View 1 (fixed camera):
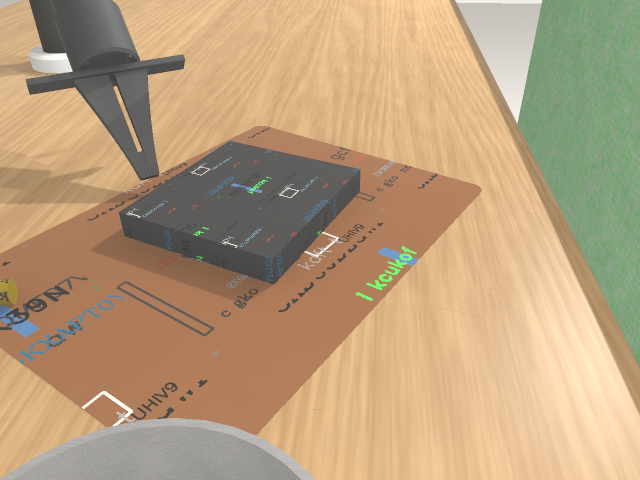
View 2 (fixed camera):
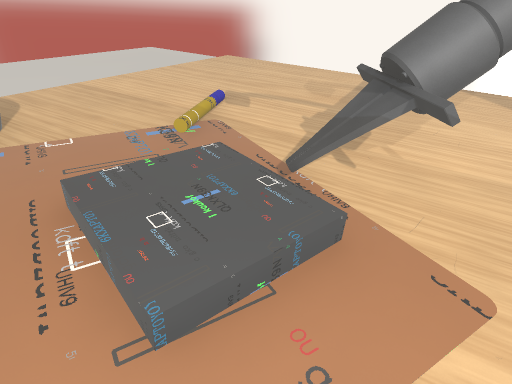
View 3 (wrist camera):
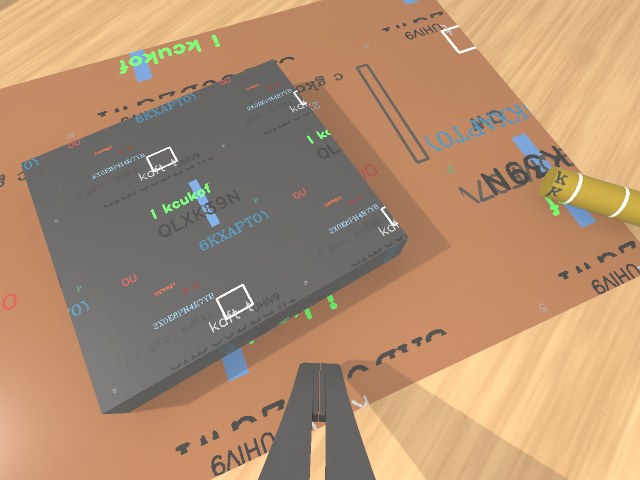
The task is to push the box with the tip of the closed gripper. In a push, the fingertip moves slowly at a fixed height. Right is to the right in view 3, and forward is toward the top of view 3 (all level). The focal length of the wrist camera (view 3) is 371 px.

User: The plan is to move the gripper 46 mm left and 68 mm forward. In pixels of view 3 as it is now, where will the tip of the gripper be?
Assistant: [223, 216]

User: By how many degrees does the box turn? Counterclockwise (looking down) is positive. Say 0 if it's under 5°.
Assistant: 0

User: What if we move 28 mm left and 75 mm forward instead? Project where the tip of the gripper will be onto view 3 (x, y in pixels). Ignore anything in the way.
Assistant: [261, 203]

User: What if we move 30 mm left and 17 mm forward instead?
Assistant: [248, 324]
